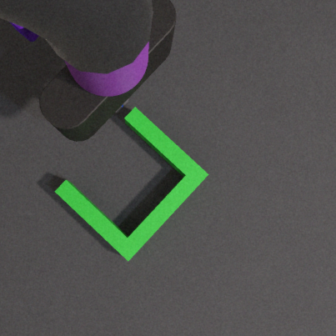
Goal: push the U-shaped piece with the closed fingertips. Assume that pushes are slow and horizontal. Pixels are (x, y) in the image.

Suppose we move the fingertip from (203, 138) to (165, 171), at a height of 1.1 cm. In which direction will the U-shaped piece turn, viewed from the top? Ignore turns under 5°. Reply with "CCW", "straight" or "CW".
straight
